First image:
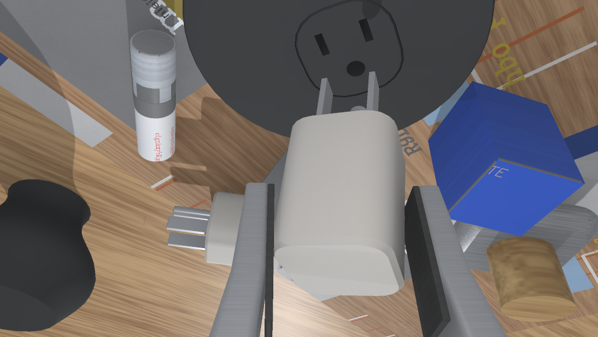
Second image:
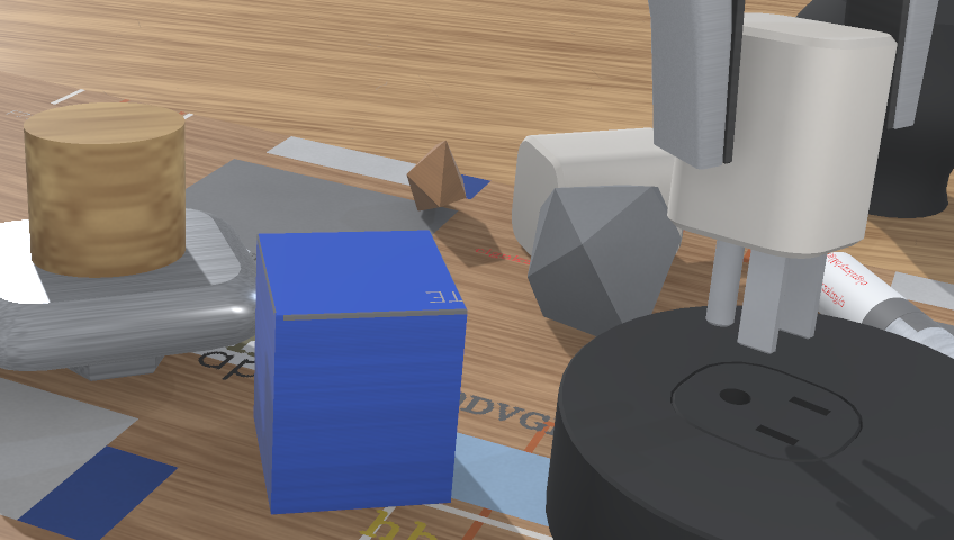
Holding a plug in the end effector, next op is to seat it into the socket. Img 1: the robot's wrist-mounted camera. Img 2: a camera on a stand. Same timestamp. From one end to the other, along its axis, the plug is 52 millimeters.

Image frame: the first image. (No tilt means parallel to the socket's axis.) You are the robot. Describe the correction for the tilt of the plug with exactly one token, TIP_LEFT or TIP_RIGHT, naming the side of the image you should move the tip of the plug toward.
TIP_LEFT

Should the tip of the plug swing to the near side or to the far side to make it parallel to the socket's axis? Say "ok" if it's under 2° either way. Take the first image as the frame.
far side

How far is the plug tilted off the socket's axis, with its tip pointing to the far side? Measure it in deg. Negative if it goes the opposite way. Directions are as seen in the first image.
-7

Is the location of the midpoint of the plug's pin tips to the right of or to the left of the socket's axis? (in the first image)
right

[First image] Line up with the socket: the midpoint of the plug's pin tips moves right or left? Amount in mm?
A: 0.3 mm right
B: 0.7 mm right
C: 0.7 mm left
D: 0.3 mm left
C

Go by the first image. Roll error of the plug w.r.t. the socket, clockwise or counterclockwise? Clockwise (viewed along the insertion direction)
clockwise

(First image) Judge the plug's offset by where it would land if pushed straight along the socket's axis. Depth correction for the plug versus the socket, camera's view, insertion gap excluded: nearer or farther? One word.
nearer
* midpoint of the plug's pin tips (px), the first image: [354, 96]
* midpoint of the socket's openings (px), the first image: [349, 52]
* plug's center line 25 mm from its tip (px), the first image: [347, 170]
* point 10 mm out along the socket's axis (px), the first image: [350, 73]
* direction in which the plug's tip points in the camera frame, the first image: [0.13, -0.81, 0.57]
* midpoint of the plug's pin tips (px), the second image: [749, 332]
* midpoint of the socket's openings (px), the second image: [766, 409]
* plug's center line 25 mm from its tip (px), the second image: [770, 188]
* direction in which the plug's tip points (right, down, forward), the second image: [-0.09, 0.95, 0.28]
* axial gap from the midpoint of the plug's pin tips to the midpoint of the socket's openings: 12.2 mm
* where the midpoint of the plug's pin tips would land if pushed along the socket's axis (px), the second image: [737, 395]
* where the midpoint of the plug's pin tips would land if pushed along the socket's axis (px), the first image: [353, 69]
